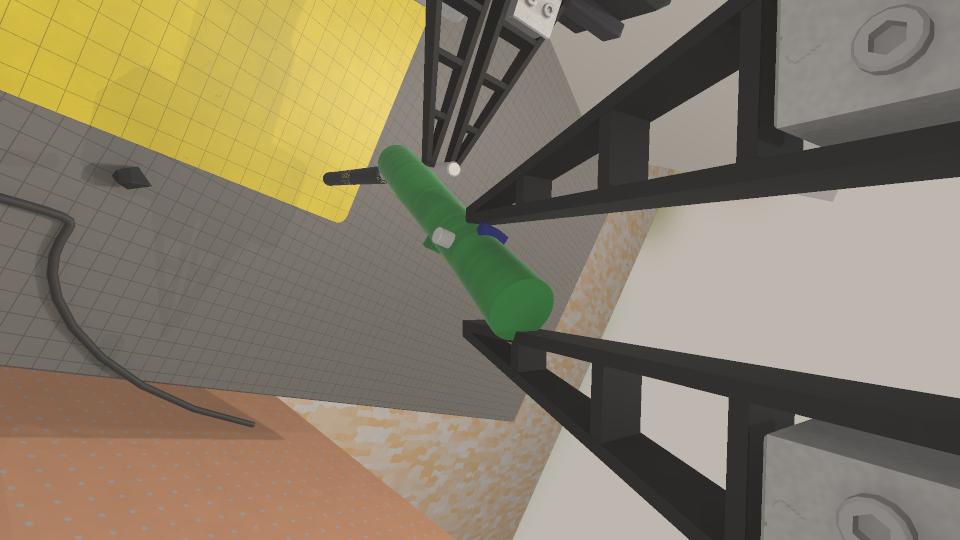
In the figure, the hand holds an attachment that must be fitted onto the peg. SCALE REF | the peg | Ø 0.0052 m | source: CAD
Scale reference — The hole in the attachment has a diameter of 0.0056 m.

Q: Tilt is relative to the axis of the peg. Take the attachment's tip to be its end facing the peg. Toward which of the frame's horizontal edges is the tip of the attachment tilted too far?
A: Toward the top edge
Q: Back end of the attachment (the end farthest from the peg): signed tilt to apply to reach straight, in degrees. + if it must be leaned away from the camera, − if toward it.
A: 9°
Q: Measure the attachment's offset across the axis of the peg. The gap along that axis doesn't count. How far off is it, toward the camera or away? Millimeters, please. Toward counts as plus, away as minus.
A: +24 mm
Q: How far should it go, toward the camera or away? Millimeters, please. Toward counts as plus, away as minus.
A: -24 mm
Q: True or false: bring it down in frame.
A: True
